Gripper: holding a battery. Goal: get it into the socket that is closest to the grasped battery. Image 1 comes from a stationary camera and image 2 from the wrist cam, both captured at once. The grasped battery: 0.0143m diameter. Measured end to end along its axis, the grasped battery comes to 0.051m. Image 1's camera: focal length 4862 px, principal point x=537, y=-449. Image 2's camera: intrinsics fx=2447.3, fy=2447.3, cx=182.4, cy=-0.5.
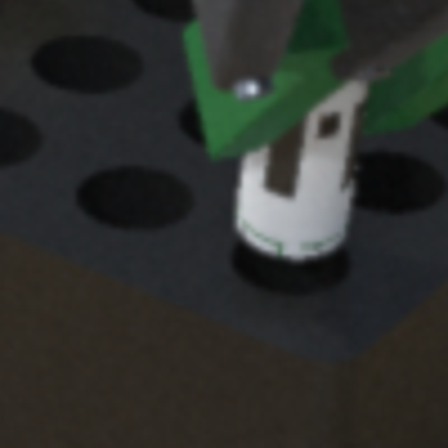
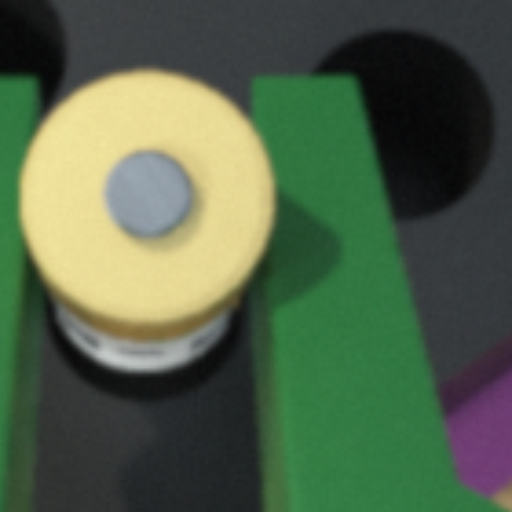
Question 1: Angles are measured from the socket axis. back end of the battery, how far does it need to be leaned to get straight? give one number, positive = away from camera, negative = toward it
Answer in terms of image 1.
+6°
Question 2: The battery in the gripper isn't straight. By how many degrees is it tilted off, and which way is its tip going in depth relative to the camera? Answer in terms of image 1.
6°, tip away from the camera
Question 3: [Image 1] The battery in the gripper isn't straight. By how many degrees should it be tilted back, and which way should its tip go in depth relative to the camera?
6°, tip toward the camera
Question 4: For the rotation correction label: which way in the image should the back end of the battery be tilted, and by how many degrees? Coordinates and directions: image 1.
Left, 3°
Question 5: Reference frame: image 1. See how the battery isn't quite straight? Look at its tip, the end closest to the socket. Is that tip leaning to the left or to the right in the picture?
Left
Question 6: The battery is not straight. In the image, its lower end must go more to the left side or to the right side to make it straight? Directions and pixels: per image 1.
right
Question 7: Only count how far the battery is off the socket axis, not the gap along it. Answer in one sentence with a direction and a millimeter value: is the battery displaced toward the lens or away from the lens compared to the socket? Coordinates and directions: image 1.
It is displaced 1 mm away from the lens.
